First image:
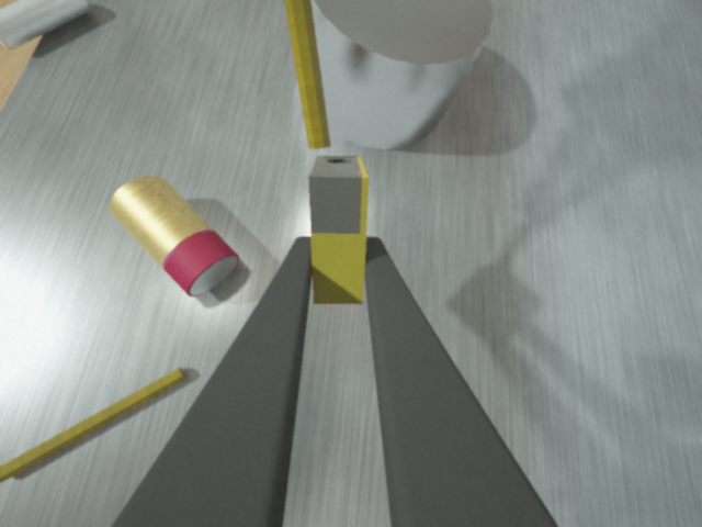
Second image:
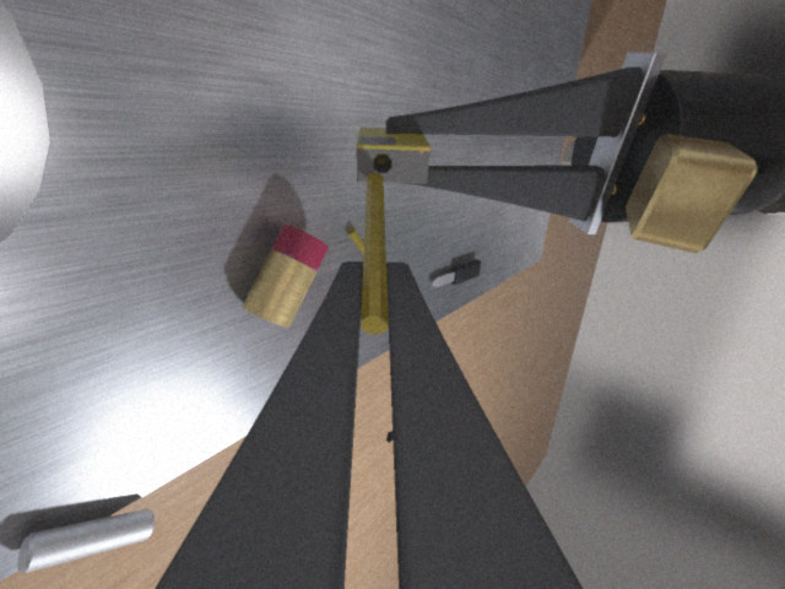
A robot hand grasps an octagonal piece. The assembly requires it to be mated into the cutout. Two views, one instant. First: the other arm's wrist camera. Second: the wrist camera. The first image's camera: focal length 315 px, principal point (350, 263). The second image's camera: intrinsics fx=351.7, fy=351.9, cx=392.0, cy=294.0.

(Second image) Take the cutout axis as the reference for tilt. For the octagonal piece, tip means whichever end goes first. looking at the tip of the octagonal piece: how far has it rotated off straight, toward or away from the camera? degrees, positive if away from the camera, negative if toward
-8°
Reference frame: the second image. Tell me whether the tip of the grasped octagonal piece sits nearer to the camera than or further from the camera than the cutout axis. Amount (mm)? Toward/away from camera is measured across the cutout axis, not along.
6.1 mm further
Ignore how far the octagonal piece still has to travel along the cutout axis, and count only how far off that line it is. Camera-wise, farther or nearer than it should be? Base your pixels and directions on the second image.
Farther
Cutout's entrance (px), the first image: (339, 161)
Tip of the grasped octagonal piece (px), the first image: (320, 147)
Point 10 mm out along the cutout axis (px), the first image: (340, 125)
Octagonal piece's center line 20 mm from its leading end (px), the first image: (308, 72)
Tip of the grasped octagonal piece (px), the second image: (375, 180)
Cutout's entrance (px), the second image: (382, 163)
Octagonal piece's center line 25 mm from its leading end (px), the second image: (375, 210)
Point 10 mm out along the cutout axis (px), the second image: (382, 170)
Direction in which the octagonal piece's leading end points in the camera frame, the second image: [-0.04, -0.67, 0.74]
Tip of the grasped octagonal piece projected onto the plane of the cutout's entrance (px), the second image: (375, 178)
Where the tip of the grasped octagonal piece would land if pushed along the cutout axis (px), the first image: (320, 159)
